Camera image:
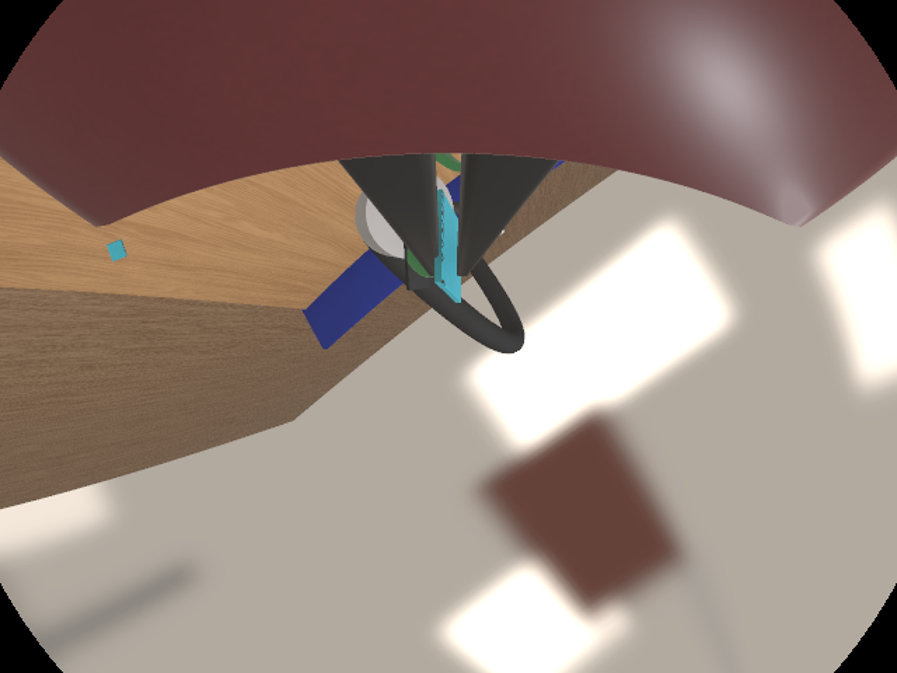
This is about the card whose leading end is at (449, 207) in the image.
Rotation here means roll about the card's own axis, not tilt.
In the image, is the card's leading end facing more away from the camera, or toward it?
Away
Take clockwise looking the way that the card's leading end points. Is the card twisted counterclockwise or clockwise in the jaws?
Counterclockwise
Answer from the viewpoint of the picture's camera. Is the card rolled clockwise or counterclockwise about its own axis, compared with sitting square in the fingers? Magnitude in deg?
Counterclockwise, 16°
